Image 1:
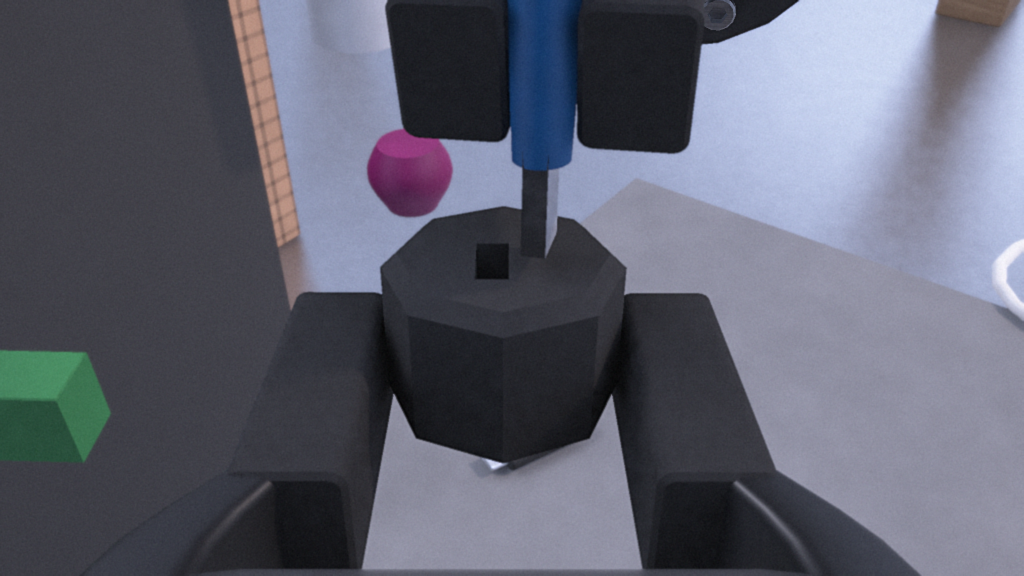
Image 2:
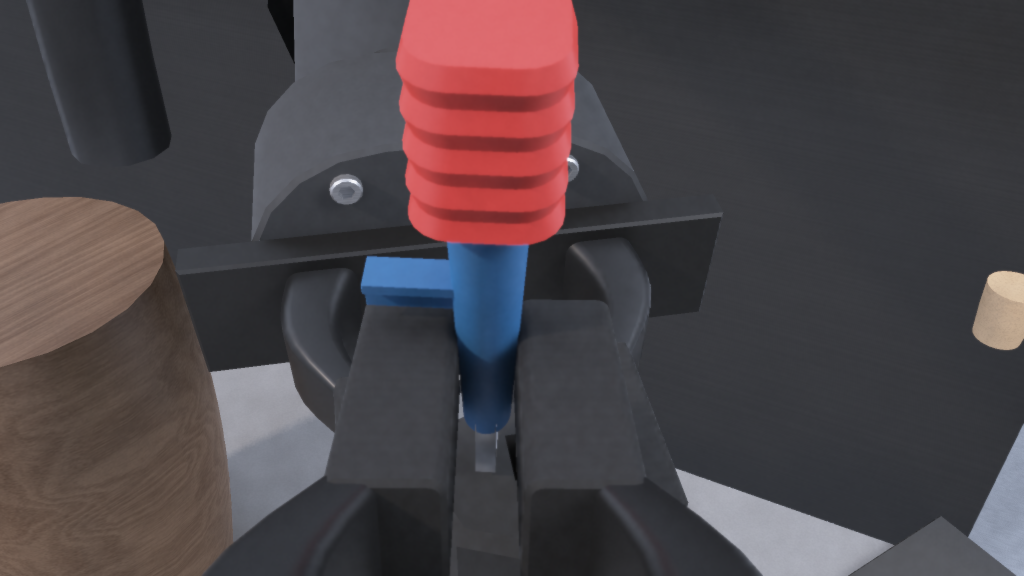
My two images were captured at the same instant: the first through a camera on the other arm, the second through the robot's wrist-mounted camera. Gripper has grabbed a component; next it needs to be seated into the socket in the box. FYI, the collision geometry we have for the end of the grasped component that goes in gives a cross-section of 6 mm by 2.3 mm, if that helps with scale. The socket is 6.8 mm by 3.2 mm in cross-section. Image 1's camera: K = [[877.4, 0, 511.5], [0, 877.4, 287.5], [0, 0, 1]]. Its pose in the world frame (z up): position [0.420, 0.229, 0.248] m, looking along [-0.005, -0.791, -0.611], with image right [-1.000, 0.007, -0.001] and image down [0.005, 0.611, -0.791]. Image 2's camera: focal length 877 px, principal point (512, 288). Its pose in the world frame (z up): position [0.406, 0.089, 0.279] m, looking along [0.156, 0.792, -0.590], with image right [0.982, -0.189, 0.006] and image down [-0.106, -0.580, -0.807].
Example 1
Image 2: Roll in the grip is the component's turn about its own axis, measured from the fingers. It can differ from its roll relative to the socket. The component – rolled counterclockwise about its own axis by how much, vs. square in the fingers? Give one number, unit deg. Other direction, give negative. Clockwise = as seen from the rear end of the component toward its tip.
-3
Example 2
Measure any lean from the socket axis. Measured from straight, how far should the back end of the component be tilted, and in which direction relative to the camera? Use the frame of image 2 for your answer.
4°, away from the camera
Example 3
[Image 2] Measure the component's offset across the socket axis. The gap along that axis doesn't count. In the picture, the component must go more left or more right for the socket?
More right
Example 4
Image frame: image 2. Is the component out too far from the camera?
No
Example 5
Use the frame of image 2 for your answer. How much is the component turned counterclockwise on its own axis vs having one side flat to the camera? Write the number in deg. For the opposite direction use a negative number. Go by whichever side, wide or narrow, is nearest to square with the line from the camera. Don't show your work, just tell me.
-3
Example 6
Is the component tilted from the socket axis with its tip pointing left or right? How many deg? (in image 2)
0°
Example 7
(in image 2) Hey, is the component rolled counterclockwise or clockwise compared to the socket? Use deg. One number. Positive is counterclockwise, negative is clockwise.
-13
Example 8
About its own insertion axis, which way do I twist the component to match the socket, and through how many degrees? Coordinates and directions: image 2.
Counterclockwise, through 13 degrees.
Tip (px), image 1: (539, 244)
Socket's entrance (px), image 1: (492, 260)
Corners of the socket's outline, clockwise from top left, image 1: (476, 243), (508, 243), (509, 279), (474, 279)
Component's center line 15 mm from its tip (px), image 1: (543, 86)
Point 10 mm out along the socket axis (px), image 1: (491, 163)
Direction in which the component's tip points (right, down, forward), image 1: [-0.01, 0.89, 0.46]
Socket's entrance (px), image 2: (522, 455)
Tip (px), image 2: (486, 451)
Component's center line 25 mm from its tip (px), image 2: (487, 312)
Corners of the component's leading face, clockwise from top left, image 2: (478, 430), (497, 430), (495, 473), (475, 472)
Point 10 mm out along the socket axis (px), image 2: (524, 402)
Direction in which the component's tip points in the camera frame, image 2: [-0.02, 0.69, 0.73]
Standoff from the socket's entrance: 2 mm
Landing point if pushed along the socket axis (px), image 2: (486, 460)
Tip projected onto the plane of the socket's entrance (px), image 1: (538, 261)
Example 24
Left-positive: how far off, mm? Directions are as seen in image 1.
-4 mm
